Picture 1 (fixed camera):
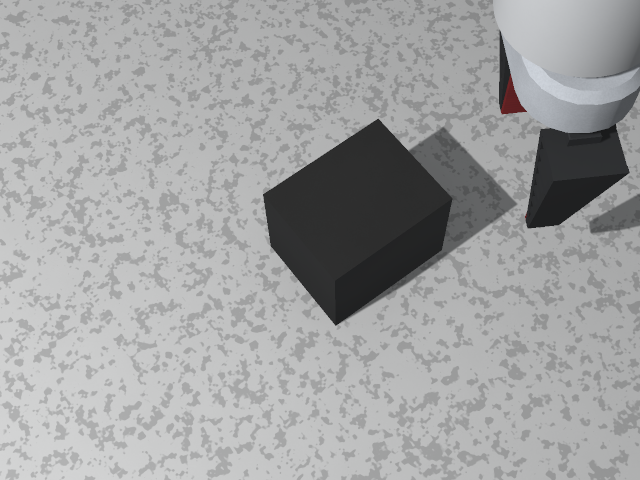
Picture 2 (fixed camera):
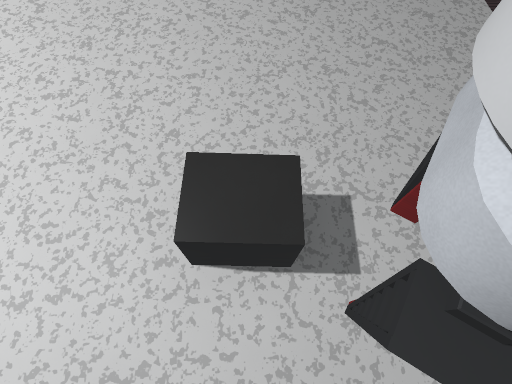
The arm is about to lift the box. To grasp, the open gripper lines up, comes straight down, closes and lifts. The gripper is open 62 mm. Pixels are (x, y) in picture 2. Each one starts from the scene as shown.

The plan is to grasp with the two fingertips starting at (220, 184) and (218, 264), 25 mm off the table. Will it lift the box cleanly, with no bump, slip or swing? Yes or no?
No

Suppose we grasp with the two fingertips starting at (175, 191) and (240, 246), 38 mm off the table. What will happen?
A finger hits the box on the way in.

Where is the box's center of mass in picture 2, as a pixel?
(242, 213)
